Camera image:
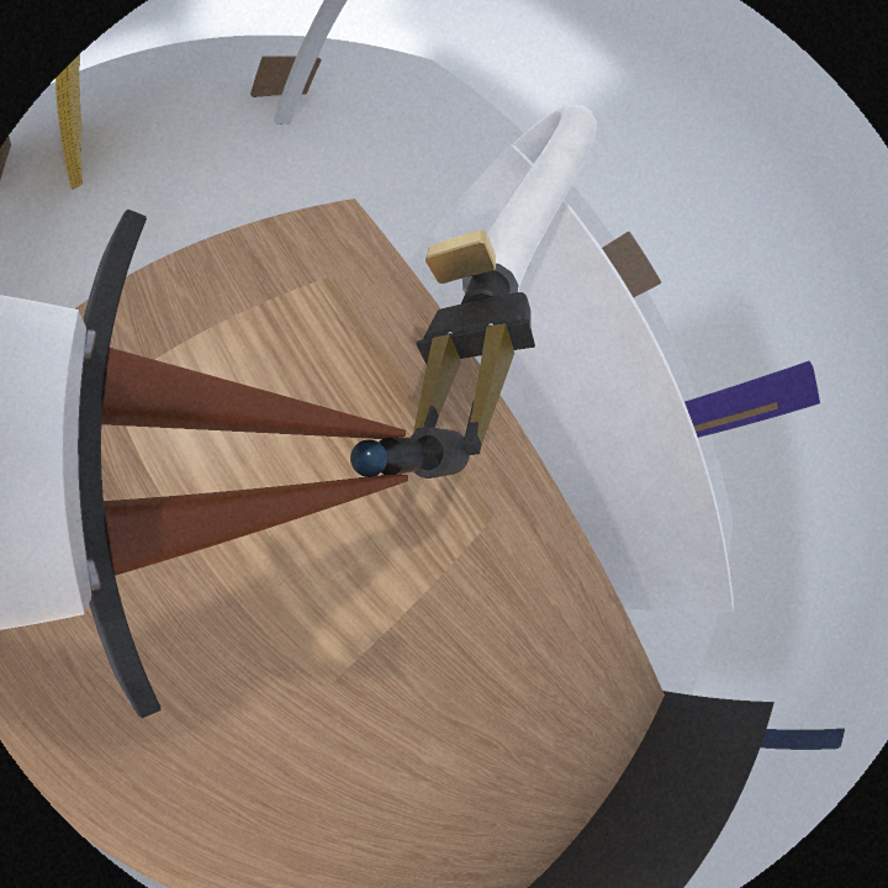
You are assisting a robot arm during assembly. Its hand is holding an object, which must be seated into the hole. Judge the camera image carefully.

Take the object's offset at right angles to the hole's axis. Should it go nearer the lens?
Yes
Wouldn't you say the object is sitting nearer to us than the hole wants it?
No
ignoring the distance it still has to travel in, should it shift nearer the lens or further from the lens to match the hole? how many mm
nearer the lens, 4.5 mm
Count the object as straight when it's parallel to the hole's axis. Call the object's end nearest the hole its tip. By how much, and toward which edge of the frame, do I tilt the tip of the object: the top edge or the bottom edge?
1.7° toward the bottom edge
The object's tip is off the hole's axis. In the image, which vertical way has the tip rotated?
Up
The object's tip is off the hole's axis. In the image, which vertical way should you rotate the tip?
Down
